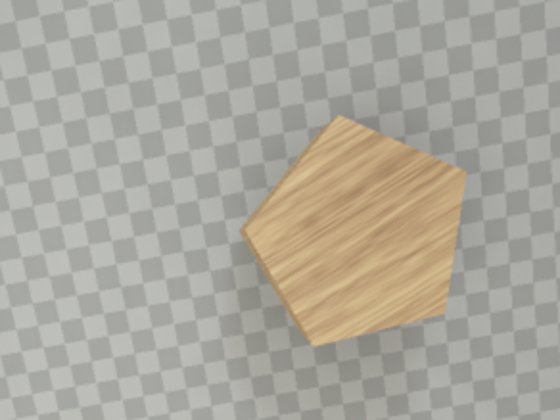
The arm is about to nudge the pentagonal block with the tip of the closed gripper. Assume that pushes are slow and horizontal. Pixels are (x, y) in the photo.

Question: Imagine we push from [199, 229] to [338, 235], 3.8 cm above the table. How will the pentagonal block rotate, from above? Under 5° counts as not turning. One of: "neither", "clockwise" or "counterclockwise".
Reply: neither
